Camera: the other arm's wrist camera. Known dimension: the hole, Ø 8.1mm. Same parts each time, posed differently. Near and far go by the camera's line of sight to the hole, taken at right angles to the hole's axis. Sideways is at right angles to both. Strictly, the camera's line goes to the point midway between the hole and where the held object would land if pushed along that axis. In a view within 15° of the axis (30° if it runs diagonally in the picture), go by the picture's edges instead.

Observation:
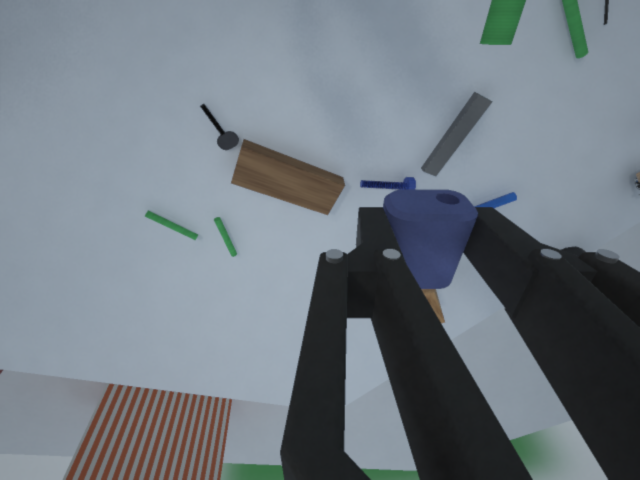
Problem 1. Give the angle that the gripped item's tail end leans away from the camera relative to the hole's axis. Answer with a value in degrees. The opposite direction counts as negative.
0.0
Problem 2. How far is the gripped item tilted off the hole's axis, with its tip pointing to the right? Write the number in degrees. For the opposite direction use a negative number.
0.0
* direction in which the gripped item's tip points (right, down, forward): [0.00, 0.79, 0.61]

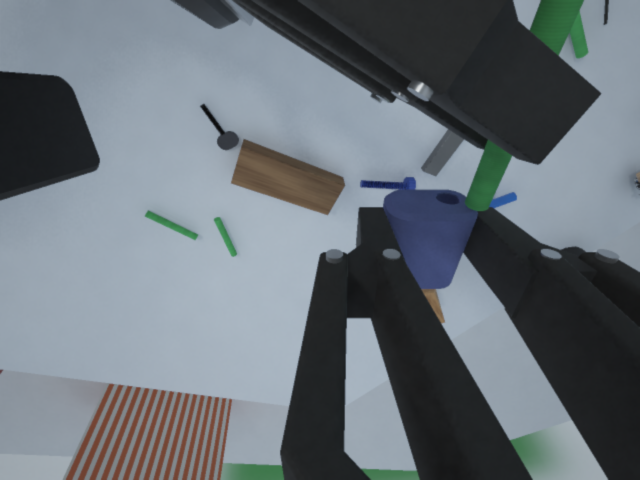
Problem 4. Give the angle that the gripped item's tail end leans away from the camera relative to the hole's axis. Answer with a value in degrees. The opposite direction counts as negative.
-8.5
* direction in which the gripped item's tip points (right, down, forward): [0.06, 0.70, 0.71]

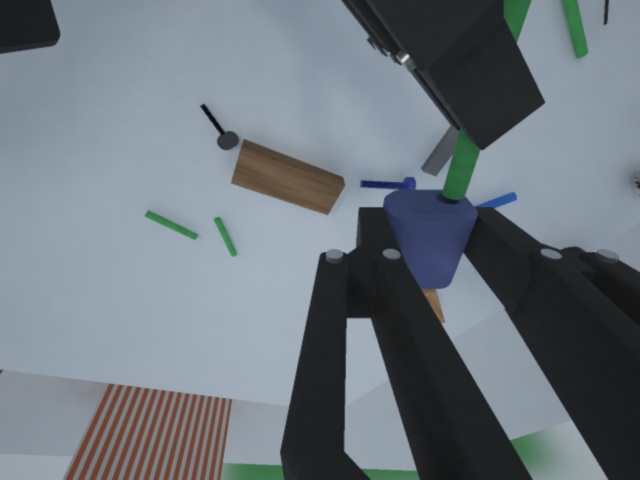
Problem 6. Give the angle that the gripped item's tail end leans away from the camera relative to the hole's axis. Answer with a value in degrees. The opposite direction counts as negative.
0.5
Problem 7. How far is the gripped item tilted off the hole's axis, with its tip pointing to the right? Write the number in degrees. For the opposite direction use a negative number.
0.2
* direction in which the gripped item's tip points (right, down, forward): [0.00, 0.80, 0.60]

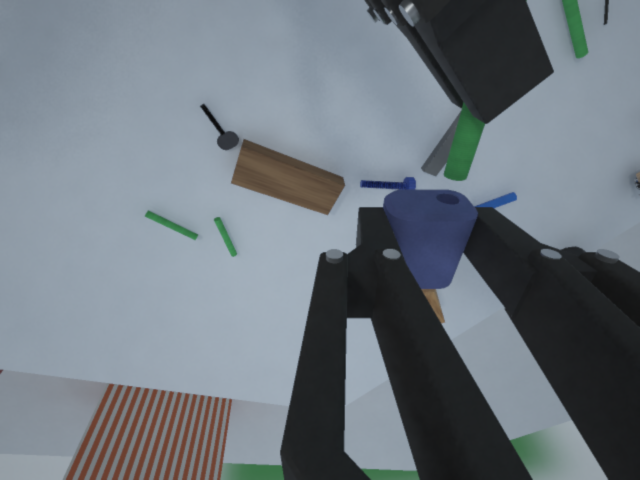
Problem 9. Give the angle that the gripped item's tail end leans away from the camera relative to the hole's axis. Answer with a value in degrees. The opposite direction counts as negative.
-0.2
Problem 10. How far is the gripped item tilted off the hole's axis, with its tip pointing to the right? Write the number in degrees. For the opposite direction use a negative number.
-0.1
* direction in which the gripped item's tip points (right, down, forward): [0.00, 0.79, 0.61]

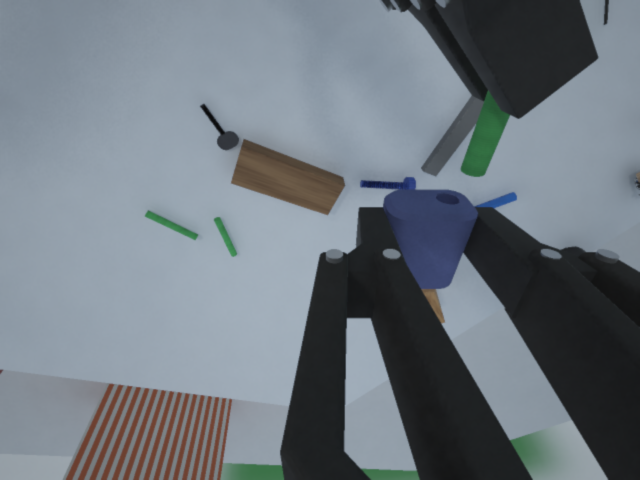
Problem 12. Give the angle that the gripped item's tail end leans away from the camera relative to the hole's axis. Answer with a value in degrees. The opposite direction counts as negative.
-5.5
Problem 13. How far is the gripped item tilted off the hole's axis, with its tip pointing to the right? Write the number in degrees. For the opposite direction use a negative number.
-2.0
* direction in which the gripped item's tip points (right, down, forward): [0.01, 0.73, 0.69]

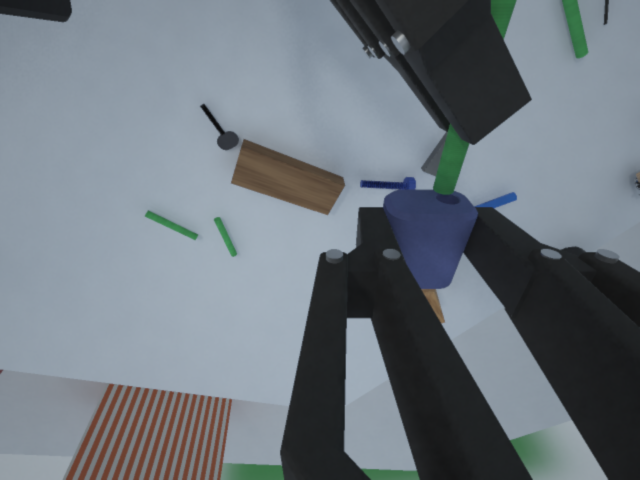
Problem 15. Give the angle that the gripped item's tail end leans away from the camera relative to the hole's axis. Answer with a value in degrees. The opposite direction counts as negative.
-2.3
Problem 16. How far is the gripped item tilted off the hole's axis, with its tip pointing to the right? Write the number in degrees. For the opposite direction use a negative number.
-0.6
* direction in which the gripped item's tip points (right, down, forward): [0.01, 0.77, 0.64]

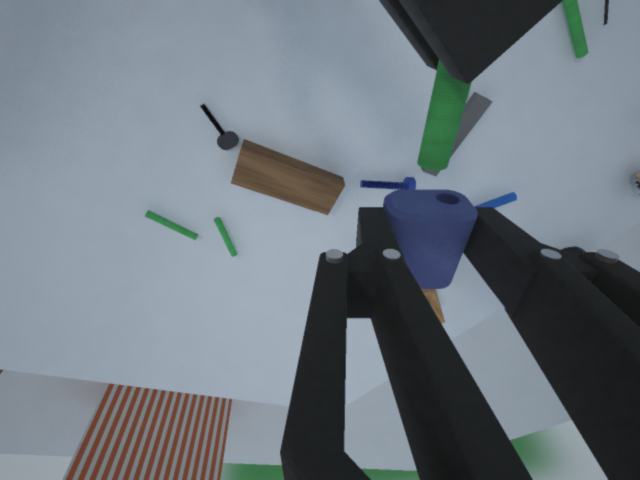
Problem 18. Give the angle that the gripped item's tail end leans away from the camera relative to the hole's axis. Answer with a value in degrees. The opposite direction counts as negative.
0.0
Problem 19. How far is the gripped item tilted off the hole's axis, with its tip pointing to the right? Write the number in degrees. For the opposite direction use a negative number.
0.0
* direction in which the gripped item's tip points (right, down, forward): [0.00, 0.79, 0.61]

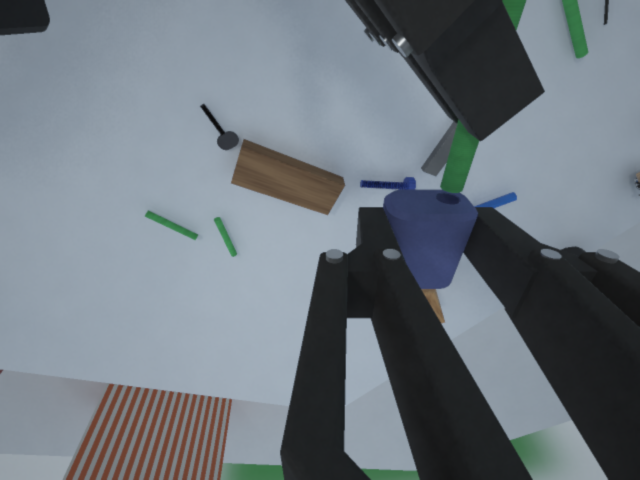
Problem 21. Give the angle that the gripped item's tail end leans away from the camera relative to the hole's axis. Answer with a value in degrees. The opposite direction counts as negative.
-0.2
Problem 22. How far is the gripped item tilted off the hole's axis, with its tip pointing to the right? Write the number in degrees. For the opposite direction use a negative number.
0.0
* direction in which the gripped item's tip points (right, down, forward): [0.00, 0.79, 0.61]
